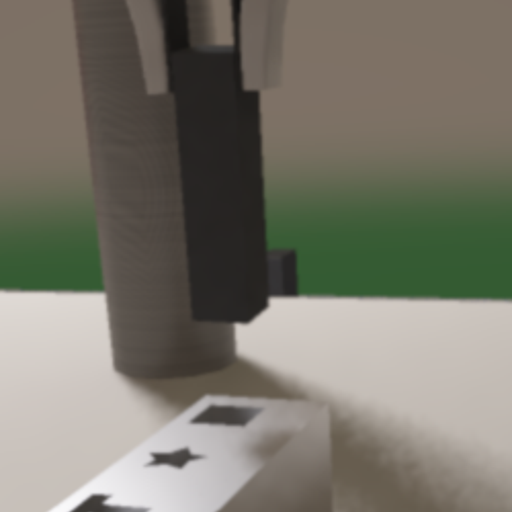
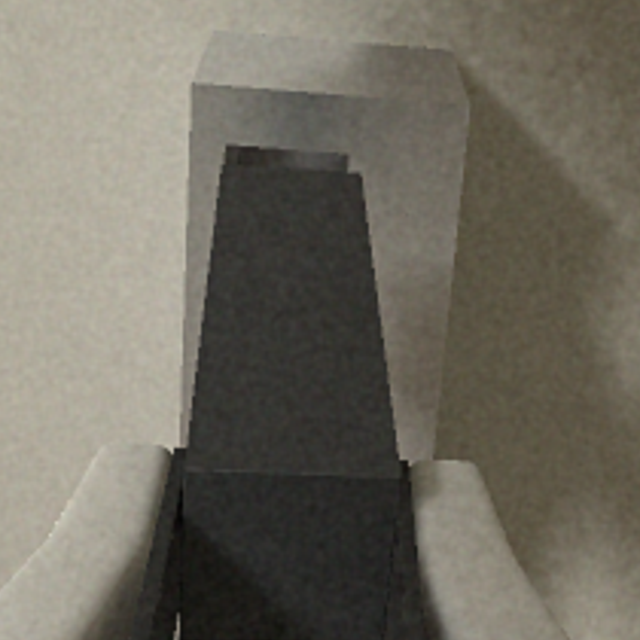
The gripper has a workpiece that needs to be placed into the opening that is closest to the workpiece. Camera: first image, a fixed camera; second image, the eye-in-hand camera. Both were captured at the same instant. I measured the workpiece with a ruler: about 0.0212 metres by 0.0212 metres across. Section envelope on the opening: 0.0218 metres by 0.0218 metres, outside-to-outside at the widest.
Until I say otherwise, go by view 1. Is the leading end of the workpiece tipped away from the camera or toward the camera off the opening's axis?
away
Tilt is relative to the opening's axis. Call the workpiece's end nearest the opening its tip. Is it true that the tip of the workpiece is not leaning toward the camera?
Yes
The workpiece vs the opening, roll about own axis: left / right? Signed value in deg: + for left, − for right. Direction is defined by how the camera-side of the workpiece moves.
0.0
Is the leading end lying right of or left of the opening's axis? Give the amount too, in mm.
4.2 mm right
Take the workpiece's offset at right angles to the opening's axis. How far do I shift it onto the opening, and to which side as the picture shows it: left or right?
4.2 mm to the left
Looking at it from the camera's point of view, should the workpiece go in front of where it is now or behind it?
front
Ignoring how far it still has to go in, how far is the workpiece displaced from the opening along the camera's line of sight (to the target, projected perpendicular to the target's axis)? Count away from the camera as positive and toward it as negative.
+6.2 mm
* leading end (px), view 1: (231, 313)
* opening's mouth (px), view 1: (226, 415)
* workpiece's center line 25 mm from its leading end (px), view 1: (226, 242)
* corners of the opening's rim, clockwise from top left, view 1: (186, 423), (210, 404), (266, 407), (244, 426)
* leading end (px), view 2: (288, 232)
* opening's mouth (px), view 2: (284, 208)
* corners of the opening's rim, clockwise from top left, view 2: (225, 144), (349, 154), (340, 269), (220, 261)
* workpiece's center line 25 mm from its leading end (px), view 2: (287, 300)
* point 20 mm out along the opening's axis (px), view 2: (279, 244)
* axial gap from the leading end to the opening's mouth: 35.1 mm
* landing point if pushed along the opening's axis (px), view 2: (294, 169)
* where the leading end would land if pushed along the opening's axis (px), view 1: (238, 409)
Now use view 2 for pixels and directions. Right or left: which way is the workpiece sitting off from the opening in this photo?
right
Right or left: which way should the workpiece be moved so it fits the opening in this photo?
left
